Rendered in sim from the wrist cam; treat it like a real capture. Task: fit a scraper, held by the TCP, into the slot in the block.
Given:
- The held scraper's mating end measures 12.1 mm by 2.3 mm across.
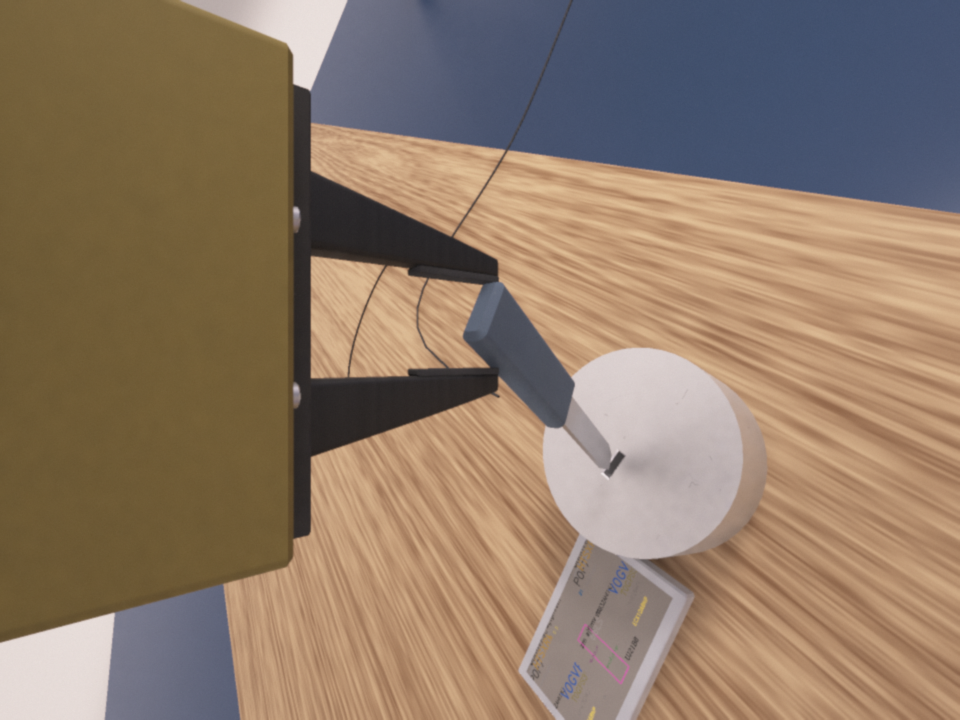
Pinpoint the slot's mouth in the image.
[613, 464]
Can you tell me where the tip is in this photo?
[609, 462]
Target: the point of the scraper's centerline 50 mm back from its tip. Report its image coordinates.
[571, 417]
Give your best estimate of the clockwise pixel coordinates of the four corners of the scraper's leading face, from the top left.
[609, 454], [611, 455], [608, 469], [606, 469]
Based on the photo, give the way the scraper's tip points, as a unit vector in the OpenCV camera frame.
[0.51, 0.52, 0.68]
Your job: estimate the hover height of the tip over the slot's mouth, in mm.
7 mm
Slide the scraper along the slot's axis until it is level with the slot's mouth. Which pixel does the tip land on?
[616, 463]
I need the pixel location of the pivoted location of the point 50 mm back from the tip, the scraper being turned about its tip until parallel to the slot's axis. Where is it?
[546, 450]
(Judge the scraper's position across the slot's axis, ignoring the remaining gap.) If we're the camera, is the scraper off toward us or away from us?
toward us
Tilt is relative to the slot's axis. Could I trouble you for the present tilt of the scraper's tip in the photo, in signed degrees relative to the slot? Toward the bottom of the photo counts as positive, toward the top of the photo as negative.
+17°
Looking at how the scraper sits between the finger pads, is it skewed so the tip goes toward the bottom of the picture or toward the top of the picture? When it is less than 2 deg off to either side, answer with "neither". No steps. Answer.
down
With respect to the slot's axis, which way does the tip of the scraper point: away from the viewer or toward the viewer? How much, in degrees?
away, 9 deg
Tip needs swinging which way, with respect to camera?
Toward the camera.
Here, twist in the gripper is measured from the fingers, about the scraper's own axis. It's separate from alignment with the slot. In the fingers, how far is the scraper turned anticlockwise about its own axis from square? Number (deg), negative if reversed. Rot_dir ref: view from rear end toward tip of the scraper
-1
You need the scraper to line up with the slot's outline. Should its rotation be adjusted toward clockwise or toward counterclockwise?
It should be adjusted toward clockwise.
